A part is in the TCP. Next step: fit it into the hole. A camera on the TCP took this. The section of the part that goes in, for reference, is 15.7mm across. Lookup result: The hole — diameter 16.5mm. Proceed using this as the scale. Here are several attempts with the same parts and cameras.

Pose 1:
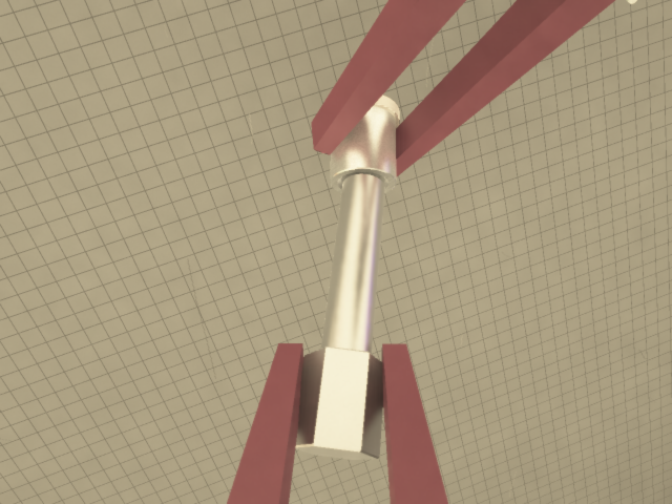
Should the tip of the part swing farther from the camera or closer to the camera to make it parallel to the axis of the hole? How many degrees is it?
closer, 11 deg
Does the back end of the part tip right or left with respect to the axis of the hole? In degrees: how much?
left, 4 deg
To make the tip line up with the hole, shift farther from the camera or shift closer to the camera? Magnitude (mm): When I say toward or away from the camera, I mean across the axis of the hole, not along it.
farther, 5.0 mm
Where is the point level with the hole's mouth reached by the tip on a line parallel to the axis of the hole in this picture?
[363, 177]

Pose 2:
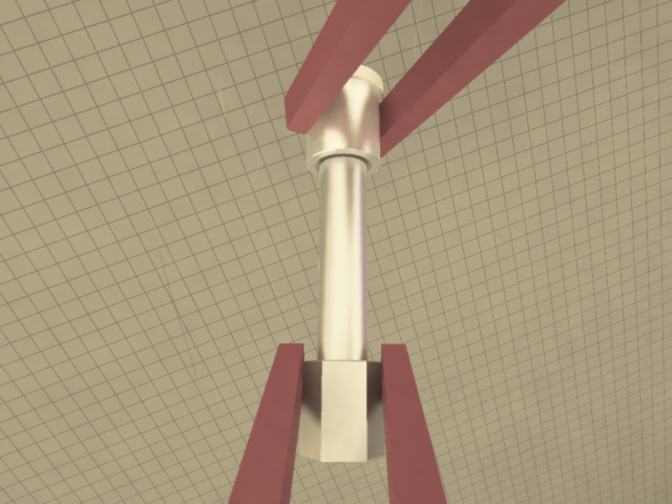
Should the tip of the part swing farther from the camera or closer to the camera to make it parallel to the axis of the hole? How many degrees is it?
0 deg
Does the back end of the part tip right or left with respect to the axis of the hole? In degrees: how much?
0 deg
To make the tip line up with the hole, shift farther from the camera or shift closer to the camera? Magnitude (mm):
closer, 0.1 mm
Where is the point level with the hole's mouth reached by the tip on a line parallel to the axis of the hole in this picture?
[343, 166]

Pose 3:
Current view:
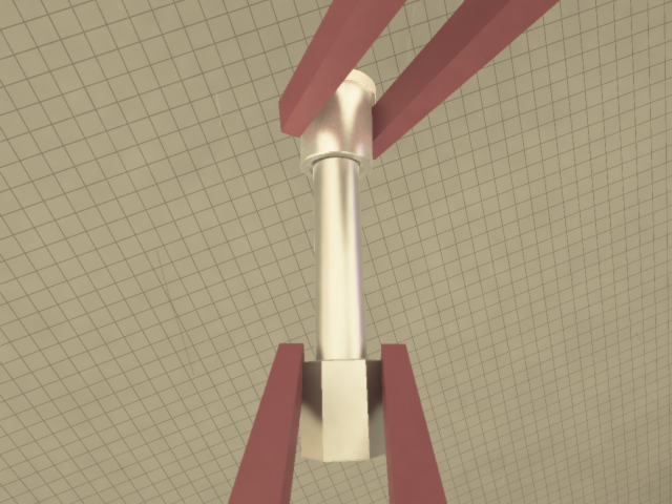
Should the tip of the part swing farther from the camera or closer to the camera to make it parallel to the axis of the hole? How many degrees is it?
closer, 1 deg
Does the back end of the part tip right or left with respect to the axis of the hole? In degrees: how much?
right, 2 deg
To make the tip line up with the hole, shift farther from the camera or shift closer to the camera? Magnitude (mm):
farther, 2.3 mm
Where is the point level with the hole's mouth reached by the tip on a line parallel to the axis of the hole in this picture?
[336, 165]

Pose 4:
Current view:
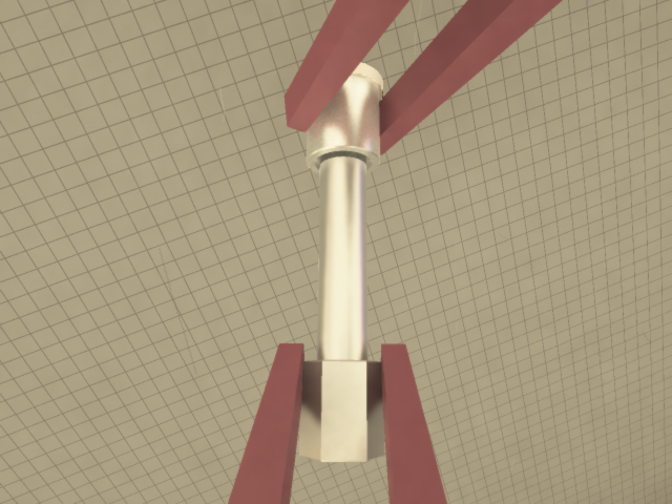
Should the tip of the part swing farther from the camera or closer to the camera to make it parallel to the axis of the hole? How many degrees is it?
0 deg
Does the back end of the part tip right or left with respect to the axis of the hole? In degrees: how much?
0 deg
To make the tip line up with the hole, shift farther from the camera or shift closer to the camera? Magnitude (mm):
0.0 mm
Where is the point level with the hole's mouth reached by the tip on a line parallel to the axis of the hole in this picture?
[343, 163]

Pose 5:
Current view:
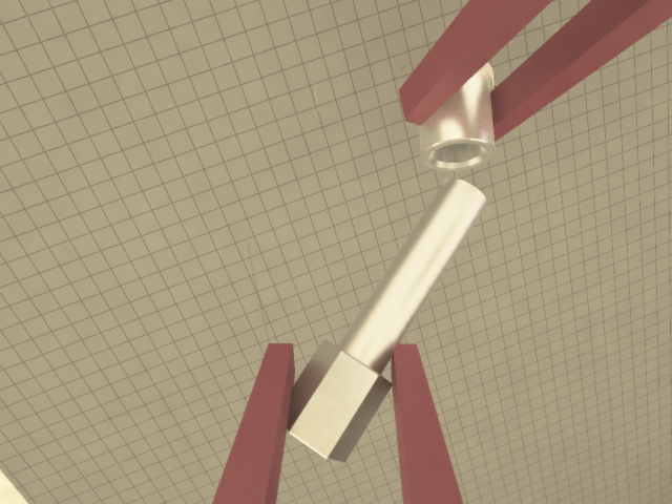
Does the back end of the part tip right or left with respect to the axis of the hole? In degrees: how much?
left, 32 deg
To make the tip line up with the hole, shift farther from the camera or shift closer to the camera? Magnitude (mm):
farther, 5.3 mm
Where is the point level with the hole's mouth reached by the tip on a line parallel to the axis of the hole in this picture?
[462, 149]

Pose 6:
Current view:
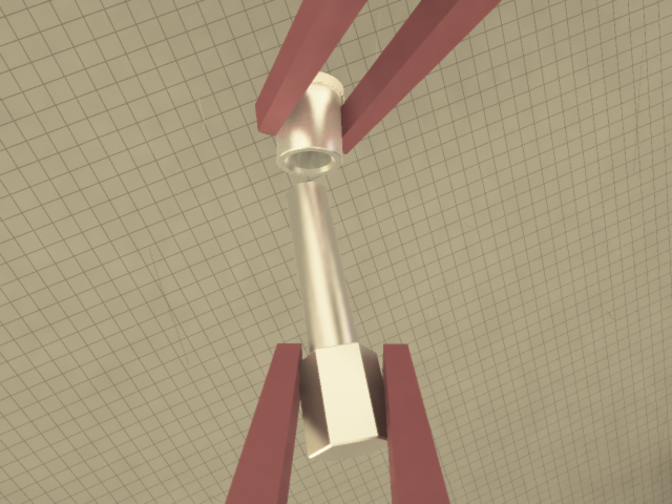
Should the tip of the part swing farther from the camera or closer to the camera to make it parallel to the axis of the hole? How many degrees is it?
closer, 17 deg
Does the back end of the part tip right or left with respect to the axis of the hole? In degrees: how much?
right, 7 deg
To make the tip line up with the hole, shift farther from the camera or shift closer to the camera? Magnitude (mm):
closer, 1.0 mm
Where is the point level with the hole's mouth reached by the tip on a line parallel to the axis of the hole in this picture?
[306, 164]

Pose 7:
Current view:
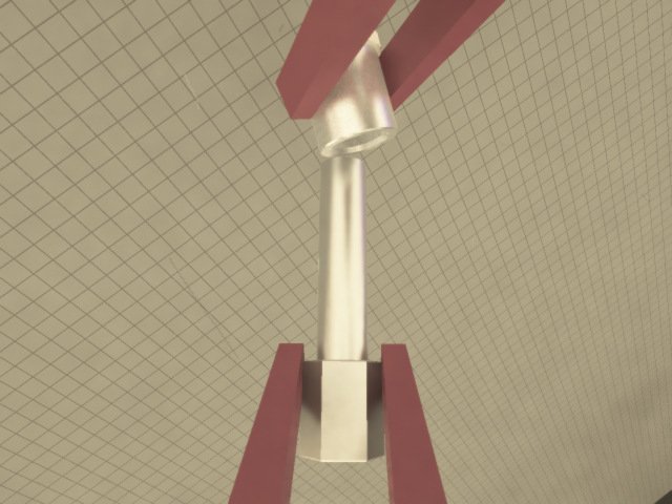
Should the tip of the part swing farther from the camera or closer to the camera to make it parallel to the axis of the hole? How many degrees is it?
closer, 14 deg
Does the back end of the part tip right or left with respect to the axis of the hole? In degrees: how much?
left, 13 deg
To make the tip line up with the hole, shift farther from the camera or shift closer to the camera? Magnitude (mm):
closer, 14.1 mm
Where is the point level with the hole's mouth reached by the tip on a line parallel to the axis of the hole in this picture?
[341, 159]

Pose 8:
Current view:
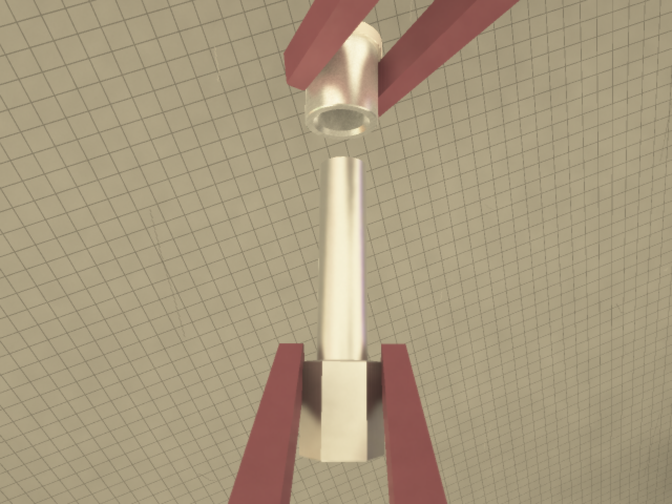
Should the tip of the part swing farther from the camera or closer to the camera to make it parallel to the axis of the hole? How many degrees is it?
closer, 2 deg
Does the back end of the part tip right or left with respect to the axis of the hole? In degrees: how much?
0 deg
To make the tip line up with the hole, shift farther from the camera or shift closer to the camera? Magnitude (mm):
closer, 1.8 mm
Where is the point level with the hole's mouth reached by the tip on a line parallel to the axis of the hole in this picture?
[343, 126]
